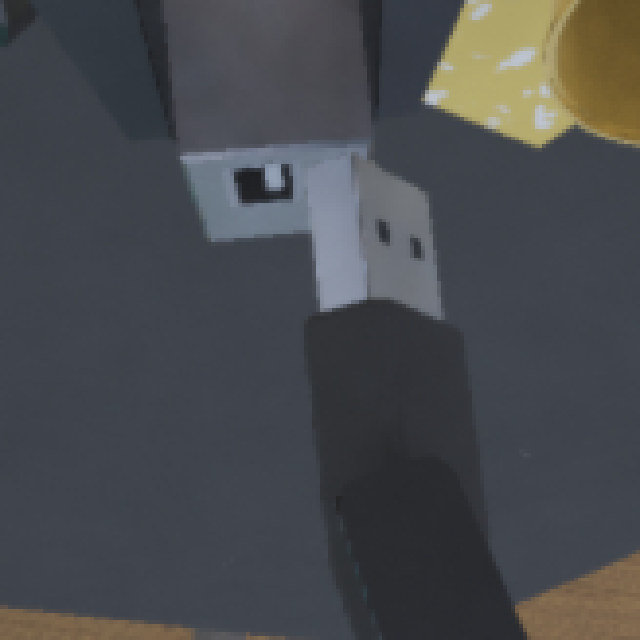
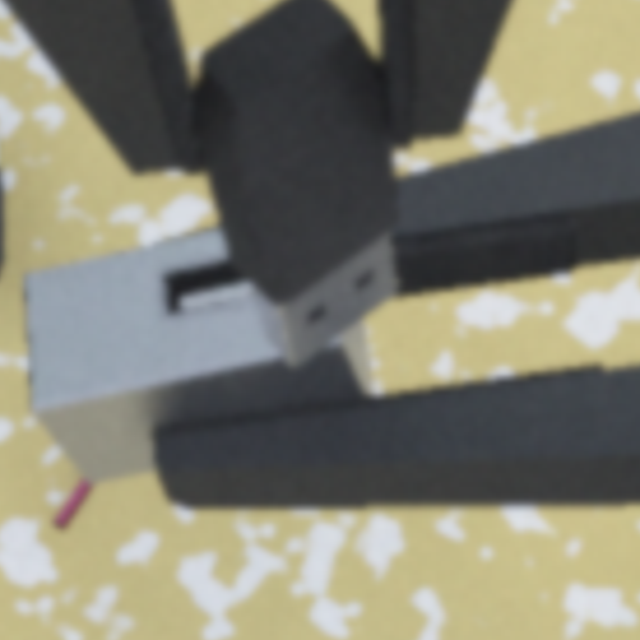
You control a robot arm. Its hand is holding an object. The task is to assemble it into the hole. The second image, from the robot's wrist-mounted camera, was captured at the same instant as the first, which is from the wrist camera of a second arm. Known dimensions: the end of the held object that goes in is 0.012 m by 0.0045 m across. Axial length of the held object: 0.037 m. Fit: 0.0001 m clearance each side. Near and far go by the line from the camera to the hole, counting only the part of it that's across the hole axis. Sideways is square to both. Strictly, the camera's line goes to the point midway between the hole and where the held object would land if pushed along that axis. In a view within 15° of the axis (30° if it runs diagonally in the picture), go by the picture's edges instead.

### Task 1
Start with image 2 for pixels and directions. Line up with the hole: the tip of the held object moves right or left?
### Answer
left
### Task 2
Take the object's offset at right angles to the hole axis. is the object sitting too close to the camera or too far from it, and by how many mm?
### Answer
too close to the camera, 10.7 mm
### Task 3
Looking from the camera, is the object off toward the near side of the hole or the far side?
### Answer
Near side
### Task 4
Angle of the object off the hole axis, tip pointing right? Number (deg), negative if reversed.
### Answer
-7
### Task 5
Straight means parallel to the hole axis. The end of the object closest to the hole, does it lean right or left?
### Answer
It leans left.
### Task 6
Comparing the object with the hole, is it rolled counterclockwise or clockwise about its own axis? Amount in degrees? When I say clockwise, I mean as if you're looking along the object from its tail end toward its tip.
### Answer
31° counterclockwise
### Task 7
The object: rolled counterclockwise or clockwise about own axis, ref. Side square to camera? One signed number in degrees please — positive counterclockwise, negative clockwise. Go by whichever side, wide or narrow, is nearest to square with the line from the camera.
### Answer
+28
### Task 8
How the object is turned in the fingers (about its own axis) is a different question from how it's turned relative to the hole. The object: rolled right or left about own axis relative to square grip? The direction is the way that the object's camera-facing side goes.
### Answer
right
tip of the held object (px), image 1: (367, 179)
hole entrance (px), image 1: (264, 185)
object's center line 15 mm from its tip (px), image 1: (389, 361)
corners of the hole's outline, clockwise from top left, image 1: (232, 169), (290, 163), (293, 199), (239, 204)
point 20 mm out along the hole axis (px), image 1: (289, 417)
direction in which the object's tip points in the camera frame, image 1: [-0.12, -0.97, 0.20]
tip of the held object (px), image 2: (331, 316)
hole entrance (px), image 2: (227, 280)
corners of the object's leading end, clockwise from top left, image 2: (263, 337), (368, 263), (399, 294), (294, 370)
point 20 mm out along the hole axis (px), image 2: (159, 153)
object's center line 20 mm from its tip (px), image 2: (304, 181)
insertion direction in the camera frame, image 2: [0.17, 0.40, 0.90]
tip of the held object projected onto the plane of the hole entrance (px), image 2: (339, 332)
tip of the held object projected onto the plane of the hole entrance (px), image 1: (363, 144)
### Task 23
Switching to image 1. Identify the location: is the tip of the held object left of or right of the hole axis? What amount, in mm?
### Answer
8.5 mm right
